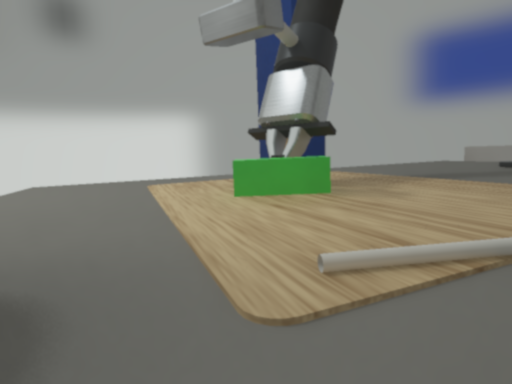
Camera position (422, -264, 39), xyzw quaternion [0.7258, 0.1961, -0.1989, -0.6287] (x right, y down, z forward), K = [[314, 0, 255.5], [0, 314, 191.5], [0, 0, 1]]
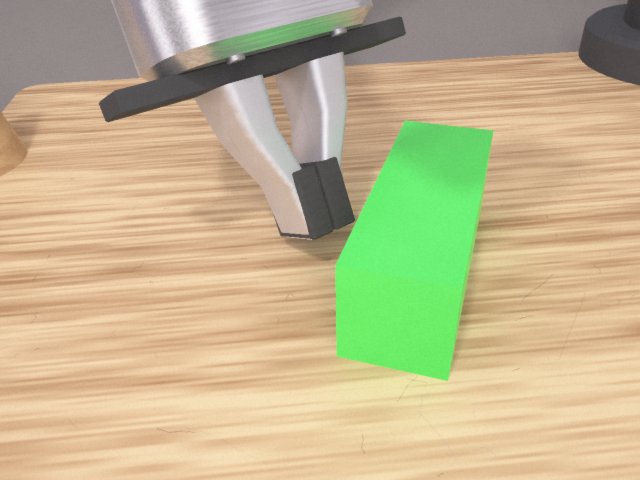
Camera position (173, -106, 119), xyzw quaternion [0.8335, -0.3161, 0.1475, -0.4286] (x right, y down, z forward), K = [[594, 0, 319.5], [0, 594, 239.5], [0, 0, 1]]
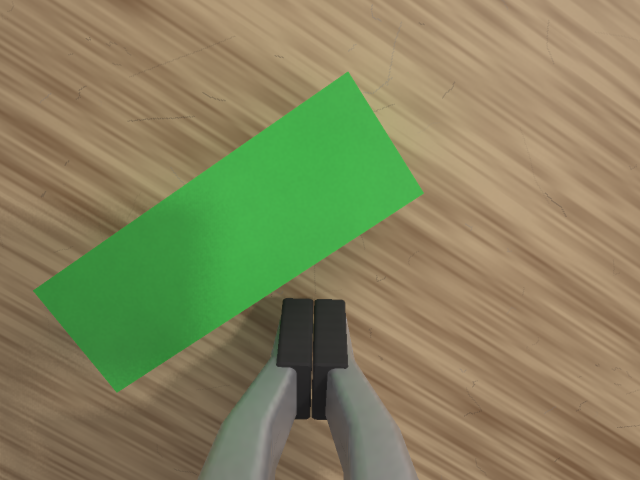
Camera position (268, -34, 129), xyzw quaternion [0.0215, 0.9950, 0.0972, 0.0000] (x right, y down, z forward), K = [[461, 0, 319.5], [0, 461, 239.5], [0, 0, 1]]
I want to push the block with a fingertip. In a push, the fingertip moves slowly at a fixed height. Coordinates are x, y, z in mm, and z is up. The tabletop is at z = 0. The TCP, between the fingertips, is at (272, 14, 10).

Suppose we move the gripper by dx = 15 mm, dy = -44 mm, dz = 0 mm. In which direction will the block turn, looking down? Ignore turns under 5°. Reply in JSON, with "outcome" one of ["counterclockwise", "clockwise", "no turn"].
{"outcome": "counterclockwise"}

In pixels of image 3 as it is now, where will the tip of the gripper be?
(245, 165)
